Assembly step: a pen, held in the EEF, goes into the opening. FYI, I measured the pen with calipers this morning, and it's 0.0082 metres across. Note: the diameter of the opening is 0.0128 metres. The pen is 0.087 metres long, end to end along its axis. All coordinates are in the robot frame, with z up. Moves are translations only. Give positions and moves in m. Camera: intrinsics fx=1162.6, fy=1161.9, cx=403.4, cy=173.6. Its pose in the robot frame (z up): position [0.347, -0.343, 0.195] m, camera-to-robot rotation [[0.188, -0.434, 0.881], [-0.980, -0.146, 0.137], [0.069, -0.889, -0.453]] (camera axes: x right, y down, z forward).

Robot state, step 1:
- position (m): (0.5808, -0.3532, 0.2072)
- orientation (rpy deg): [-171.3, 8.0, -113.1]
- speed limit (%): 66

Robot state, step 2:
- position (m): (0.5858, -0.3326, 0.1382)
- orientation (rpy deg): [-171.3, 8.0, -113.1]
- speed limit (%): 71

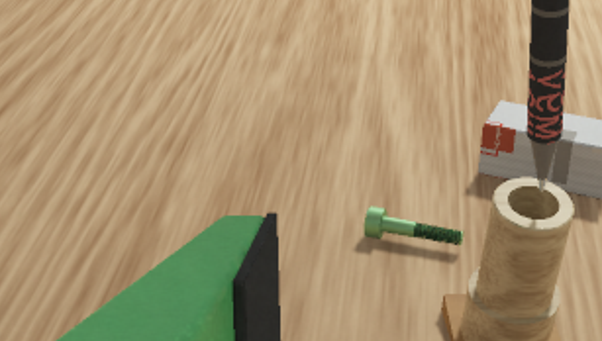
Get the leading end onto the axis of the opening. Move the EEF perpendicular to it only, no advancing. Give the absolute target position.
(0.5853, -0.3313, 0.1382)
